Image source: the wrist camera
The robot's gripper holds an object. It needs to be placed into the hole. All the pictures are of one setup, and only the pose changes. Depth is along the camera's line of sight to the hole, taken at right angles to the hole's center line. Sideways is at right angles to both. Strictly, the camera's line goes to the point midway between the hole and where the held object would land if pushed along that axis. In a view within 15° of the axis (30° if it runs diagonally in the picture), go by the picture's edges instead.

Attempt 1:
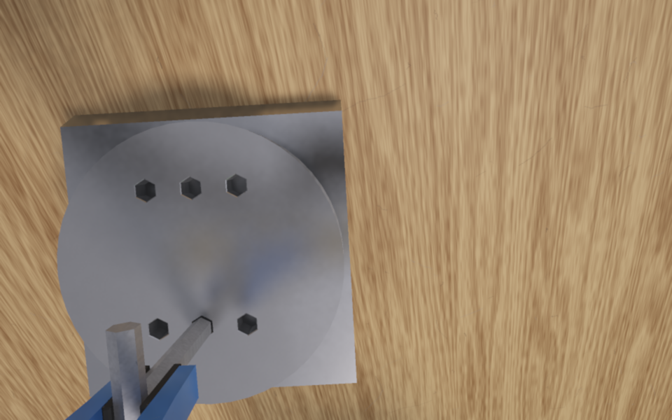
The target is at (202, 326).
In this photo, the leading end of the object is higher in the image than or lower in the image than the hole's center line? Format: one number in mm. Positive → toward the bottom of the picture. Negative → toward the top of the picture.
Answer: 0
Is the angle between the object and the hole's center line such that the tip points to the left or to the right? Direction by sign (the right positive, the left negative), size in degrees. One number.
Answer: 0
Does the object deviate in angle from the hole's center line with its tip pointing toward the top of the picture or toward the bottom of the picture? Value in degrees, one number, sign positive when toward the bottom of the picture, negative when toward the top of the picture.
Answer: 0
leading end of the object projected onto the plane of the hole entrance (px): (202, 326)
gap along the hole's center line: 0 mm

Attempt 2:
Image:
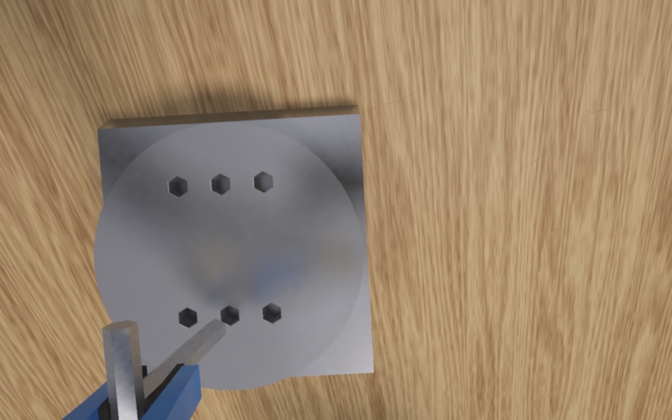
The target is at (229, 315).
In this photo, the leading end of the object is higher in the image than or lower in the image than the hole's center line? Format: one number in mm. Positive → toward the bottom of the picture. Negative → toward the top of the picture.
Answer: +1
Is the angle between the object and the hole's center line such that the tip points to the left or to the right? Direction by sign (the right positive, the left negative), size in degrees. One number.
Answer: +6
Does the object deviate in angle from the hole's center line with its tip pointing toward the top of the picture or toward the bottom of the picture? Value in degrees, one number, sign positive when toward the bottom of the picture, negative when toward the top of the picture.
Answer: -2
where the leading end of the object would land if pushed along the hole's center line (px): (224, 319)
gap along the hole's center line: 10 mm

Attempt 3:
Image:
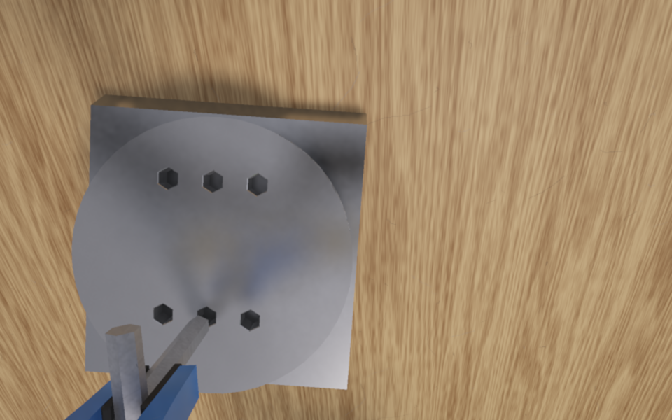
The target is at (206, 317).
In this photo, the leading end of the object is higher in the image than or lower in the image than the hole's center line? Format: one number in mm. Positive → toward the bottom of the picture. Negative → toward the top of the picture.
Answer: +1
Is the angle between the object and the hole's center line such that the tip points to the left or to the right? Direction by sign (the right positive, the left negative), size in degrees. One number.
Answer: -1
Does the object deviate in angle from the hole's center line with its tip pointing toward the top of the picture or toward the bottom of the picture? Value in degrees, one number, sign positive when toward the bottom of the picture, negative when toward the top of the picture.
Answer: -1
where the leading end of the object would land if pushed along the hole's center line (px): (203, 320)
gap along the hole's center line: 4 mm

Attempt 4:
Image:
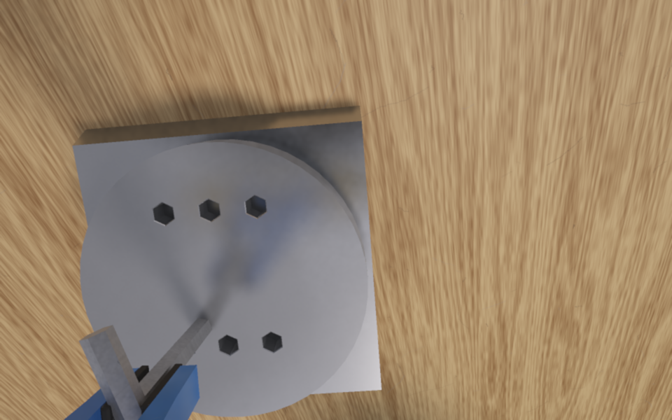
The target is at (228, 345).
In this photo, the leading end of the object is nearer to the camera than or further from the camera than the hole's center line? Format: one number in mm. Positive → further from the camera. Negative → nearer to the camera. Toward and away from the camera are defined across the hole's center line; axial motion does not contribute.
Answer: -1
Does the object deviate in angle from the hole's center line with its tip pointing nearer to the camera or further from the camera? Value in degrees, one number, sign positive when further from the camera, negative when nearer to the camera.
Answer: +6
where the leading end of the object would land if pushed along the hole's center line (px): (202, 326)
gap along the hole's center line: 0 mm

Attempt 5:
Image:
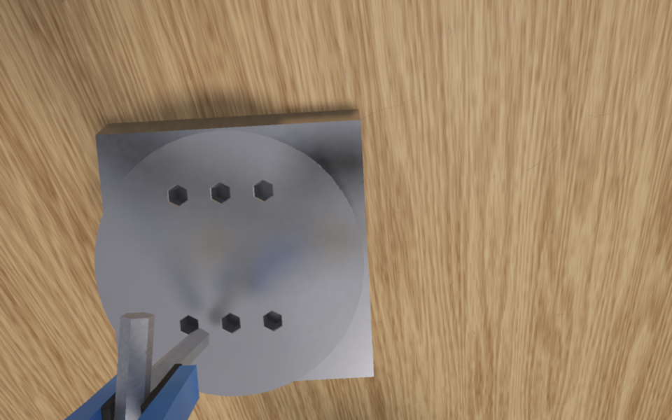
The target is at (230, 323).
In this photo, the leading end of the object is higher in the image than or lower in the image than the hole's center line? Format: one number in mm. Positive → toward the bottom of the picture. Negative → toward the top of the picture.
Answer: +2
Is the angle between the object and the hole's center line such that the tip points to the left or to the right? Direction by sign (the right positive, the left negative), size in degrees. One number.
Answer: -1
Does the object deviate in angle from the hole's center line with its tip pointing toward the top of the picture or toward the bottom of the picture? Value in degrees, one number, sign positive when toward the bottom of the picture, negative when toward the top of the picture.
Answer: +6
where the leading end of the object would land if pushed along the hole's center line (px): (208, 327)
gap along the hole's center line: 11 mm

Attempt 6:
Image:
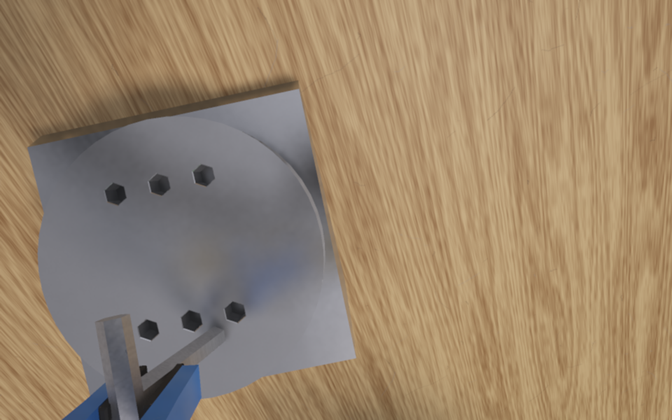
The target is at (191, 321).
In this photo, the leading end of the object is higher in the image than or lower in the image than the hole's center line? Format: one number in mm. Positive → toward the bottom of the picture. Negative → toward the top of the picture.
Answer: +5
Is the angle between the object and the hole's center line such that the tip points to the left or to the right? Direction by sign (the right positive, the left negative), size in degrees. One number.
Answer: +6
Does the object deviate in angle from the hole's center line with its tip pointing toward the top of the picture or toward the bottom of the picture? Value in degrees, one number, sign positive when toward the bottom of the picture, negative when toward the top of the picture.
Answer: +4
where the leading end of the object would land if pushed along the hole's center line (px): (216, 335)
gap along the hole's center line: 1 mm

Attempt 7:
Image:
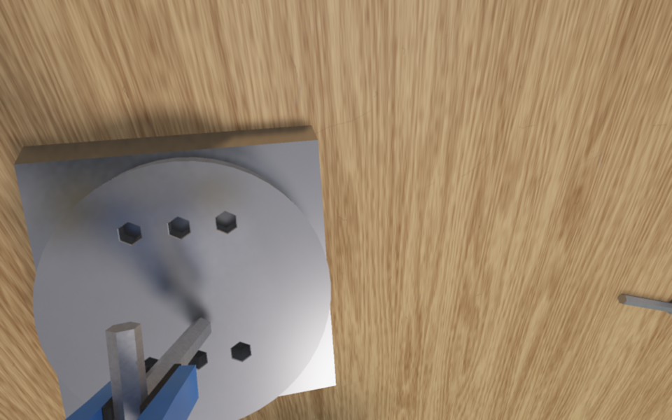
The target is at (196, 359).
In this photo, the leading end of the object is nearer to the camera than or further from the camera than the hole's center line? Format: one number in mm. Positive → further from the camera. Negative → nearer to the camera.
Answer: -13
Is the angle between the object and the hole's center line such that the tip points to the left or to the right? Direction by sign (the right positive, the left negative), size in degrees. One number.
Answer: +15
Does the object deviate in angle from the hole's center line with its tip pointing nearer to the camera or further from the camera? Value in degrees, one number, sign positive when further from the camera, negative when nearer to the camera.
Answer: +4
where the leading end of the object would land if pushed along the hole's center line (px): (202, 324)
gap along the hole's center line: 3 mm

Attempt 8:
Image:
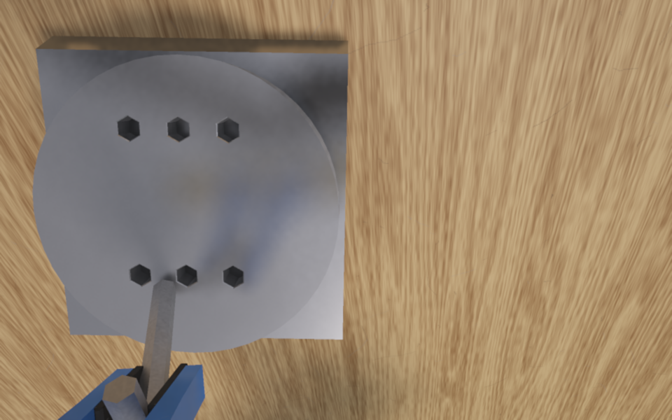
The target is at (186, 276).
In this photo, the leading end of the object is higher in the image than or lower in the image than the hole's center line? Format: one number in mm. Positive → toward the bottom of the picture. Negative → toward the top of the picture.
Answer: +3
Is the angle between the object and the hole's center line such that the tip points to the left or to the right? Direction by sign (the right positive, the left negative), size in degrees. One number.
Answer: -13
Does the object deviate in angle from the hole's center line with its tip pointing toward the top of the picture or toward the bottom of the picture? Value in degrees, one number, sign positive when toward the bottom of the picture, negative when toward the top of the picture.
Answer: -18
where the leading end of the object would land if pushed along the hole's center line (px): (166, 285)
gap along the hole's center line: 1 mm
